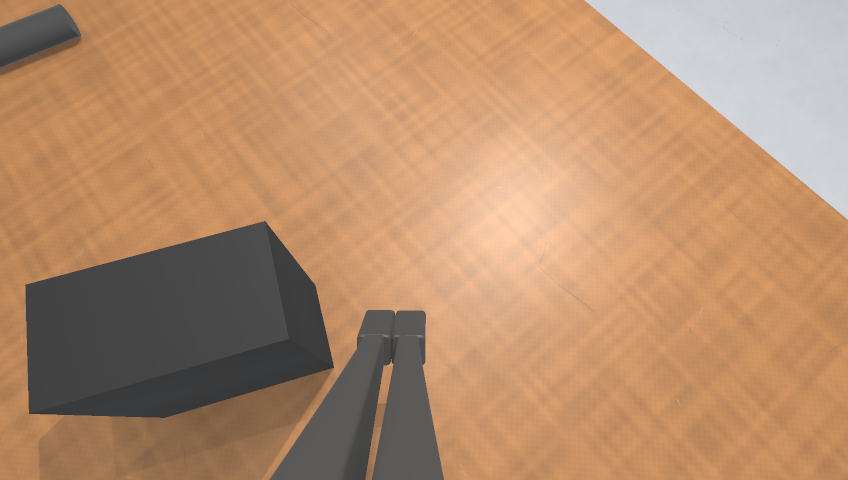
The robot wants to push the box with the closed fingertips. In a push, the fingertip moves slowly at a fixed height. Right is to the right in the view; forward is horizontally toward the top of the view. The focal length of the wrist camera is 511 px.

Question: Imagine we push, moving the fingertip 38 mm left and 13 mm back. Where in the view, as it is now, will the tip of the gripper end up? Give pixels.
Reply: (278, 362)

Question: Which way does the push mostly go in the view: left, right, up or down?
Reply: left

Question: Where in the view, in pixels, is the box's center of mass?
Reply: (207, 333)

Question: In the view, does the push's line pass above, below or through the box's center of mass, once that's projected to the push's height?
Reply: Below it

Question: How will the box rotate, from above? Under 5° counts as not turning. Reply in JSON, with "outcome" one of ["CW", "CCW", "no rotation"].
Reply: {"outcome": "CW"}

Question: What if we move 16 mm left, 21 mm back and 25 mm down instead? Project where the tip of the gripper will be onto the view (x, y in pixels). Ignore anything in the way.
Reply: (353, 394)

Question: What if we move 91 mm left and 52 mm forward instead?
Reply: (150, 181)

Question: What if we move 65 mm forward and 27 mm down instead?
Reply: (402, 183)

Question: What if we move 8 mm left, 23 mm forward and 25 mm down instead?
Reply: (380, 276)

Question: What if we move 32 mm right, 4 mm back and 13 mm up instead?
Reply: (498, 328)

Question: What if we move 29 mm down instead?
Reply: (399, 337)
